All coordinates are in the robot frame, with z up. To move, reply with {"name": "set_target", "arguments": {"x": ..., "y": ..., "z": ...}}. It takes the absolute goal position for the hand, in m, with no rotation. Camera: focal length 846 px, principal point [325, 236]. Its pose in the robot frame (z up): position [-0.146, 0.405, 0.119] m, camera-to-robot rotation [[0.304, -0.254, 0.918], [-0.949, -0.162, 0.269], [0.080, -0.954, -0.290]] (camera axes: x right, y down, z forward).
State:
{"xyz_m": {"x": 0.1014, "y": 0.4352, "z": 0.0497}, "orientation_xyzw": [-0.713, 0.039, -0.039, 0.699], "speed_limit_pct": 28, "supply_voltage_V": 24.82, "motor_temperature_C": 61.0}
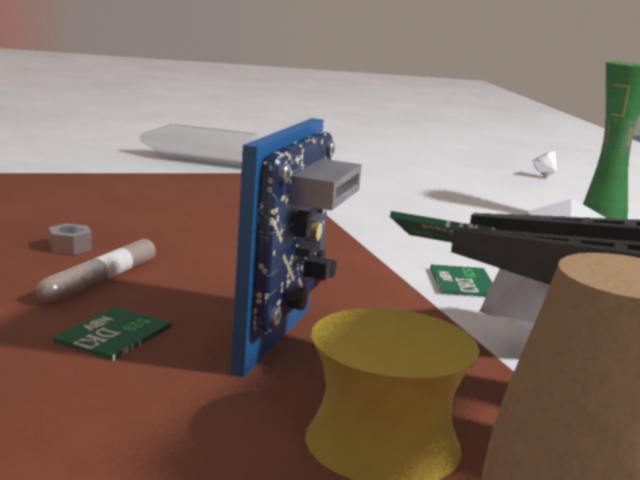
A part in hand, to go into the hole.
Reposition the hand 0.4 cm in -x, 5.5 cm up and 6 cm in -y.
{"name": "set_target", "arguments": {"x": 0.0974, "y": 0.3752, "z": 0.1047}}

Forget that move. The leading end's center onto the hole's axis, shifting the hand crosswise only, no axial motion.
{"name": "set_target", "arguments": {"x": 0.1011, "y": 0.4352, "z": 0.0590}}
